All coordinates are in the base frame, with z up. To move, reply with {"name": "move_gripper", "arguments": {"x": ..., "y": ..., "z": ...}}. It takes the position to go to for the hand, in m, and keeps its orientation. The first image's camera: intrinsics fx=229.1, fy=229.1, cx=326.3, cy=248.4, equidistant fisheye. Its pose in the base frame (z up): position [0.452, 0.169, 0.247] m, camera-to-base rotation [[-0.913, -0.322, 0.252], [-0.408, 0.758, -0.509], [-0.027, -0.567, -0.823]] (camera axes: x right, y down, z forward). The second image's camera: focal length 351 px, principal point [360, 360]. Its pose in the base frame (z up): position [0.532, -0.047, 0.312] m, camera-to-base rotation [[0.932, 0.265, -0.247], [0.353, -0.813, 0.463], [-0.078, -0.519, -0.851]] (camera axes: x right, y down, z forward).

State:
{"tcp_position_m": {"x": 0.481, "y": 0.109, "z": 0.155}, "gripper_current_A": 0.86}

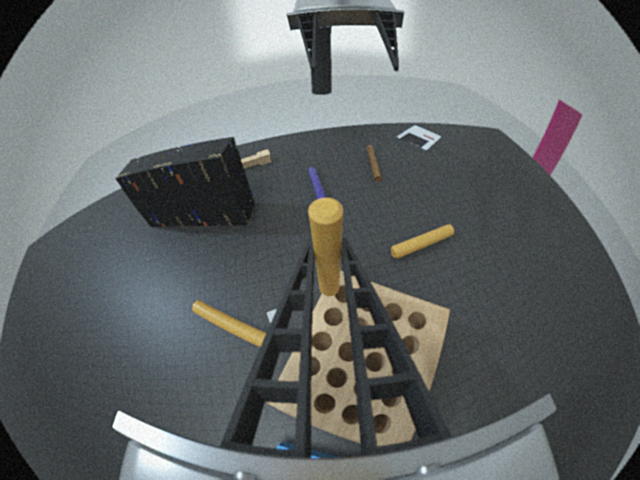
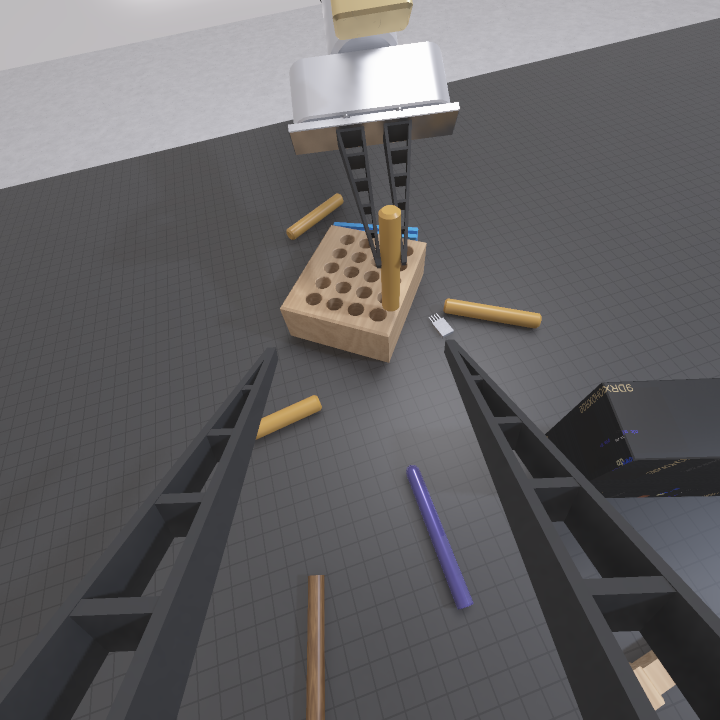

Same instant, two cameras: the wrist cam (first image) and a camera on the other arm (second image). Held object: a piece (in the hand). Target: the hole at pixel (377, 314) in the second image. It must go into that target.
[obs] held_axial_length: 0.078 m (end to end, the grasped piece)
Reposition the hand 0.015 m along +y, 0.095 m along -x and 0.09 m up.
{"name": "move_gripper", "arguments": {"x": 0.386, "y": 0.124, "z": 0.245}}

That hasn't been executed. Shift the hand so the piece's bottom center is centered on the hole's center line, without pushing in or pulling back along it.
{"name": "move_gripper", "arguments": {"x": 0.472, "y": 0.105, "z": 0.155}}
